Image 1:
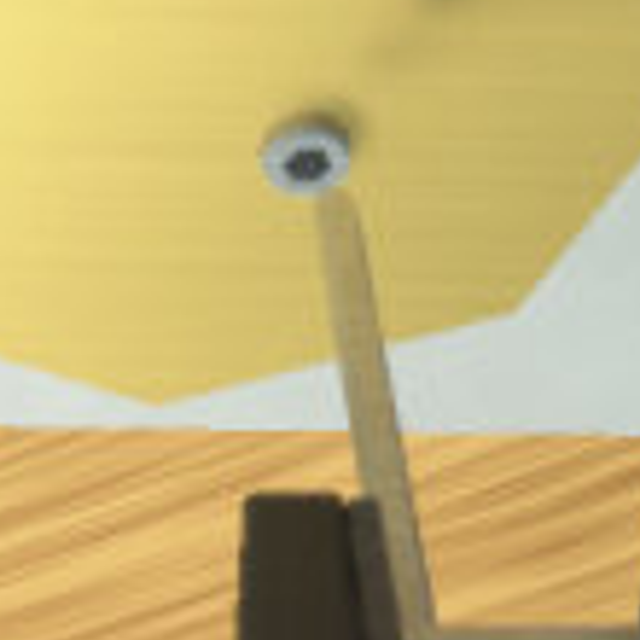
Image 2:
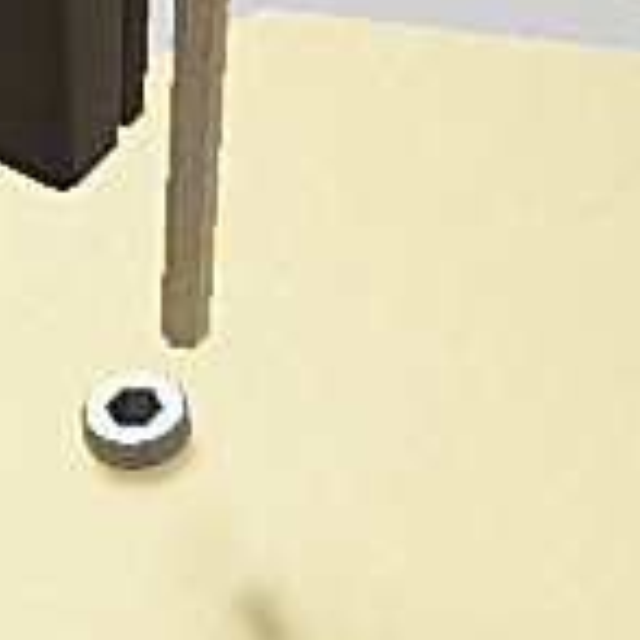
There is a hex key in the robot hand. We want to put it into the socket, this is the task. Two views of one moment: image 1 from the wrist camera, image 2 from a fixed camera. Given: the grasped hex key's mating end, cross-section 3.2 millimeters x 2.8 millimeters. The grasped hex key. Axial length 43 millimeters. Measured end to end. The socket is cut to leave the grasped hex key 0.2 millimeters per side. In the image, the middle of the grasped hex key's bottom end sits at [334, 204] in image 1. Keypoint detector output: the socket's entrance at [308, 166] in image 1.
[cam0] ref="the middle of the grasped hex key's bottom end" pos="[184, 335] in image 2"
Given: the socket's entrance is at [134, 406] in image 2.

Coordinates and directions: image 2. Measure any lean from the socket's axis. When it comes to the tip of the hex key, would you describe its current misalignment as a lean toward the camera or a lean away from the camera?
Away

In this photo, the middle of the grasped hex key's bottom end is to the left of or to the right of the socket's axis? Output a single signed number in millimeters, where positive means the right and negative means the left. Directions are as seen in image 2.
3.9

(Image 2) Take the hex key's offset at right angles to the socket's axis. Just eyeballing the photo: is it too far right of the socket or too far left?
It's too far right.

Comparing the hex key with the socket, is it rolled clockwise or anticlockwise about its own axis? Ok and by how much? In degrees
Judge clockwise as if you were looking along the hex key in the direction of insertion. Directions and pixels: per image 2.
Hard to tell from this view: probably between 8.0 degrees clockwise and 21.0 degrees anticlockwise. A closer look or another angle would help.

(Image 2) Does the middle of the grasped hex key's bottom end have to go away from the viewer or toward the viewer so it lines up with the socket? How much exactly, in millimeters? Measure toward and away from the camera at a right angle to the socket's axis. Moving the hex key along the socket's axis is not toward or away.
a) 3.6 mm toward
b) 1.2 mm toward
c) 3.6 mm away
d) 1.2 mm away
c

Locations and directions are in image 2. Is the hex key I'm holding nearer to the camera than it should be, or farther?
It's nearer than it should be.

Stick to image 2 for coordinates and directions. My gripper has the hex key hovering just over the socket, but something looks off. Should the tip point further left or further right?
Further right.
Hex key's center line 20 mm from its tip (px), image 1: [368, 391]
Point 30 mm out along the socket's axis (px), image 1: [365, 476]
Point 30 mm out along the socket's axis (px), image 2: [86, 71]
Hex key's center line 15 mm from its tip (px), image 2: [193, 171]
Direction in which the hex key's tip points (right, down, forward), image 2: [-0.13, 0.68, 0.72]
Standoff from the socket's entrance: 9.7 mm
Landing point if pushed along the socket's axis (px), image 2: [197, 437]
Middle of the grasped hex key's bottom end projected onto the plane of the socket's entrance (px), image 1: [317, 115]
